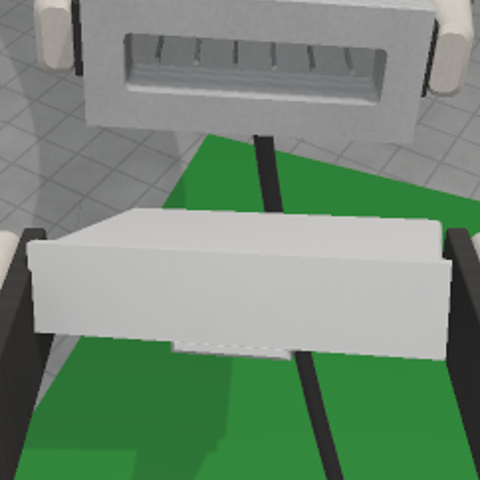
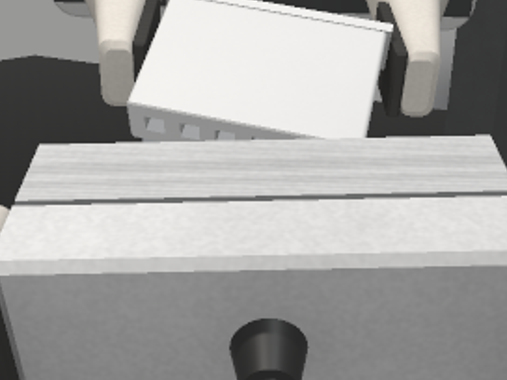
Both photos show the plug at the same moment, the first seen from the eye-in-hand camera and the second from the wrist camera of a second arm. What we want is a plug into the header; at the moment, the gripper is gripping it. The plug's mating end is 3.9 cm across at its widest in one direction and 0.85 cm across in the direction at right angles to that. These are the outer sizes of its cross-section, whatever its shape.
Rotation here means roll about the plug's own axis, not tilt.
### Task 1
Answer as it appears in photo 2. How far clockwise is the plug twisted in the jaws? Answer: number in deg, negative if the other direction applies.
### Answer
-1

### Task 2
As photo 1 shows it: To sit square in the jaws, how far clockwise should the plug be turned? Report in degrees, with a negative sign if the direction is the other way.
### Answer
-1
